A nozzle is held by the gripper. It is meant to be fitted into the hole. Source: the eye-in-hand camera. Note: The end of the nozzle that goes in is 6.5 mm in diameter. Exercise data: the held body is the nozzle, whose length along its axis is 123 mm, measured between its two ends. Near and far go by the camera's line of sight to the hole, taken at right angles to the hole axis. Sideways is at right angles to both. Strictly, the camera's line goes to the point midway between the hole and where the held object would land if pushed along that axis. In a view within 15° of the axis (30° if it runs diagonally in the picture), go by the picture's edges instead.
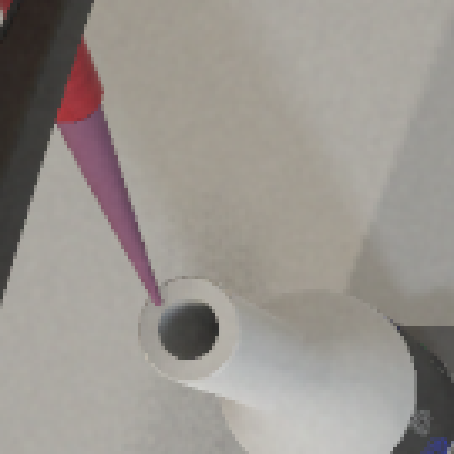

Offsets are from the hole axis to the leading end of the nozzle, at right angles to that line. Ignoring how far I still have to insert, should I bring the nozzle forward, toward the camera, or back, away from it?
I should bring it forward.
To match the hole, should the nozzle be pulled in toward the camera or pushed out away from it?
Pulled in
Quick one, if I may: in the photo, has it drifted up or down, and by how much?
Up, 2 mm
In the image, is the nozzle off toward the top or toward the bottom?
Top
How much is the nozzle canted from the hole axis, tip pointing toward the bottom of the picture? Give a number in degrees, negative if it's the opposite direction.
+23
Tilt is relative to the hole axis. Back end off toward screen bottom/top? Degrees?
Toward screen top, 23°
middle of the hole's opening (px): (188,328)
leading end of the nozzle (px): (158,302)
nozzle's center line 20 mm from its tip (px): (122,219)
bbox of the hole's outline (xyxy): [158, 297, 218, 360]
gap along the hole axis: 7 mm
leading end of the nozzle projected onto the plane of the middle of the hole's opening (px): (172,309)
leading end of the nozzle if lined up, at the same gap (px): (174,322)
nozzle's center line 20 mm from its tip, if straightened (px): (109,278)
